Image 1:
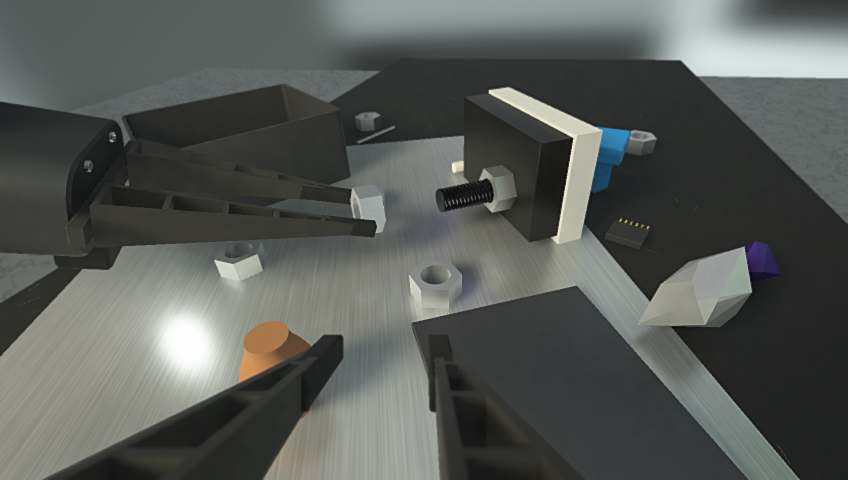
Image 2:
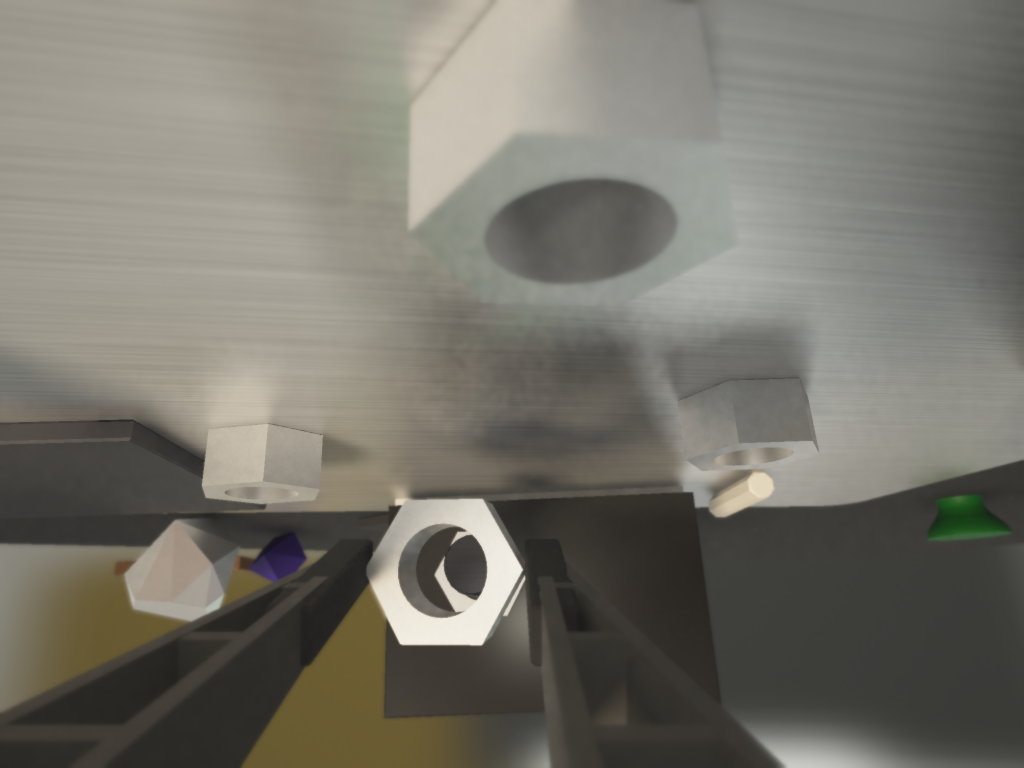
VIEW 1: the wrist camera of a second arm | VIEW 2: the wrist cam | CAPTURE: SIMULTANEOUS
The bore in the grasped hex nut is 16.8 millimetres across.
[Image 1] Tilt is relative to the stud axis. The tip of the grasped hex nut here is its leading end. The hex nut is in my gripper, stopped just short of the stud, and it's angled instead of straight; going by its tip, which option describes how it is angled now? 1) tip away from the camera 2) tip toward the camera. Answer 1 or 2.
1

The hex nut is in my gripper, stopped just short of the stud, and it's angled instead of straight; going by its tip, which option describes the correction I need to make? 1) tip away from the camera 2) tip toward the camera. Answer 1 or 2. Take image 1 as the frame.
2

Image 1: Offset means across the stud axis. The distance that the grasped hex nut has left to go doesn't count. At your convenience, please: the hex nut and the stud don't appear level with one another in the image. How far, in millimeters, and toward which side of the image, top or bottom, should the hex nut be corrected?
Toward the bottom, 3.4 mm

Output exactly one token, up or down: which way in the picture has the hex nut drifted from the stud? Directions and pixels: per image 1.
up

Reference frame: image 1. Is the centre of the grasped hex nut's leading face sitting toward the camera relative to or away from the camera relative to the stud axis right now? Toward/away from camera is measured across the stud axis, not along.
Toward

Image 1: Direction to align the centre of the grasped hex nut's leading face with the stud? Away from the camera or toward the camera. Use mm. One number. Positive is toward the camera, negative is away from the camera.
-1.9
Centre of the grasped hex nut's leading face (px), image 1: [378, 208]
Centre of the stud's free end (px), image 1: [439, 201]
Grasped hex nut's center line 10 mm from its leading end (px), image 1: [362, 211]
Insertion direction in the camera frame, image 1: [0.95, -0.22, 0.24]
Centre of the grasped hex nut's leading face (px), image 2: [456, 568]
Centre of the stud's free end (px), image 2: [472, 564]
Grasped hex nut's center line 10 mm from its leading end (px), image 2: [446, 569]
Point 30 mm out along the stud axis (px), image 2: [460, 553]
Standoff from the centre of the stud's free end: 39.8 mm
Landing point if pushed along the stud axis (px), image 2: [472, 579]
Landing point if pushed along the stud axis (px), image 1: [439, 195]
